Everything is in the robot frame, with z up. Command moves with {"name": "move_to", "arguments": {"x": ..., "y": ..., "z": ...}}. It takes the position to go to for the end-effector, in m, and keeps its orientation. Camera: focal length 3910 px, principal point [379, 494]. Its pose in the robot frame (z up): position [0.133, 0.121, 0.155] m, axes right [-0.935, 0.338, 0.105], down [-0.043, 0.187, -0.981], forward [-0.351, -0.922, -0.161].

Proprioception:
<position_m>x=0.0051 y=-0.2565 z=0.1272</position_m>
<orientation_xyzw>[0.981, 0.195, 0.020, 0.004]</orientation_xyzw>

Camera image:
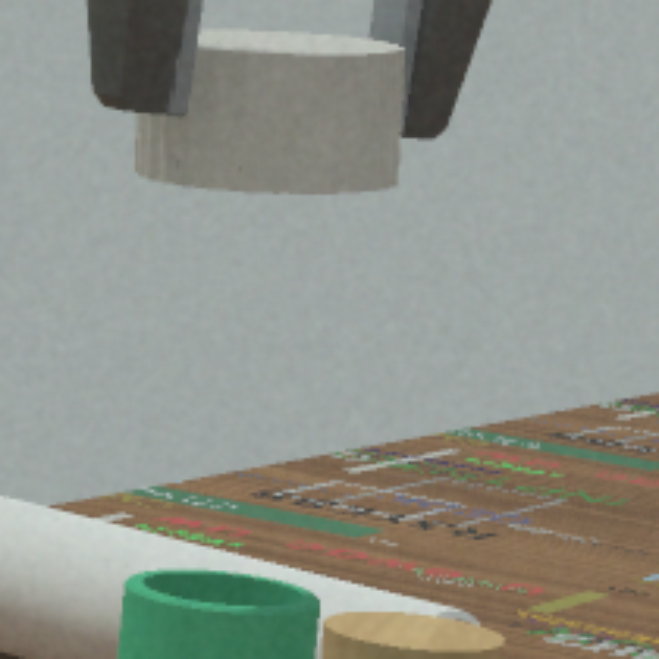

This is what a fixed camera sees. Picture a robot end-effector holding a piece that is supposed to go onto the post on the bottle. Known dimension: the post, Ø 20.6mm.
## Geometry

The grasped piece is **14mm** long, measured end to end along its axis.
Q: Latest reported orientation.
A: [0.981, 0.195, 0.020, 0.004]
